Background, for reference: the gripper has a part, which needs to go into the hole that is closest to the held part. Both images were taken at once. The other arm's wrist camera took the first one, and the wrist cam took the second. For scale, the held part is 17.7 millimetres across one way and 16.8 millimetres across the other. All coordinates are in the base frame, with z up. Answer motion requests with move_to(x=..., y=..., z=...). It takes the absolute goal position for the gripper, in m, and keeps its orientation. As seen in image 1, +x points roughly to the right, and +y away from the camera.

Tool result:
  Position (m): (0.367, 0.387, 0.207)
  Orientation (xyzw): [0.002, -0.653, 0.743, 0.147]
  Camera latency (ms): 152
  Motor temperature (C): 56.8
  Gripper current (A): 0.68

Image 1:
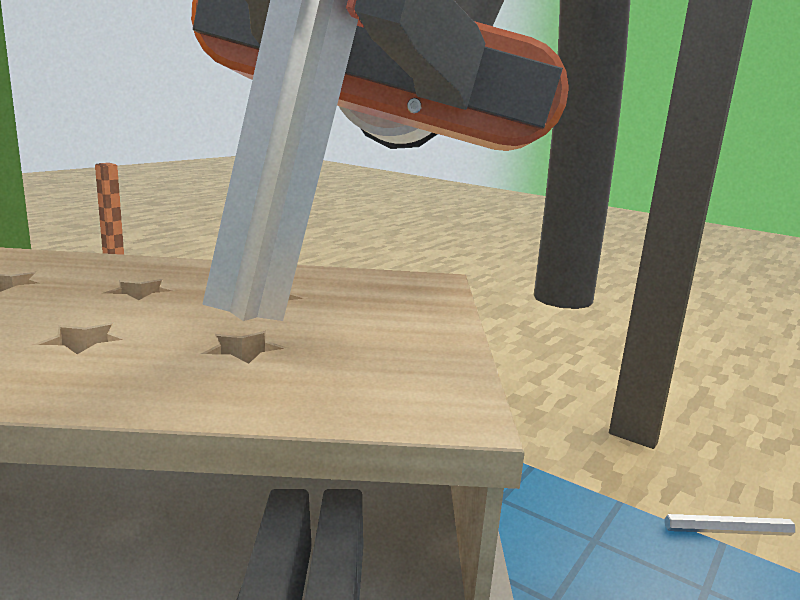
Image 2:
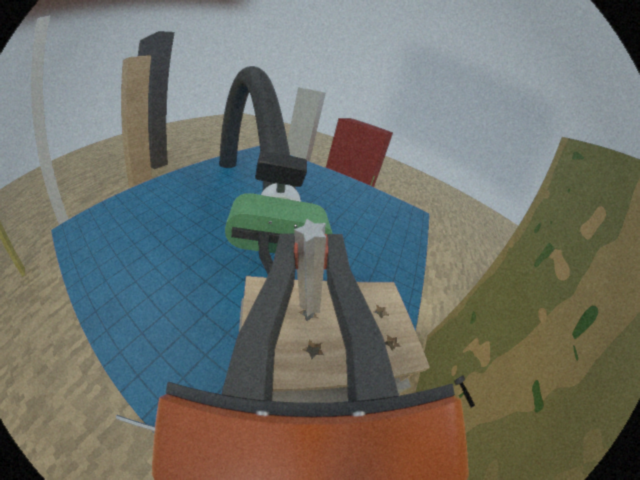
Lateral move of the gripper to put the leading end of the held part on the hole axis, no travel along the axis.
move_to(x=0.367, y=0.387, z=0.207)
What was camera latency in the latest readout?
152 ms
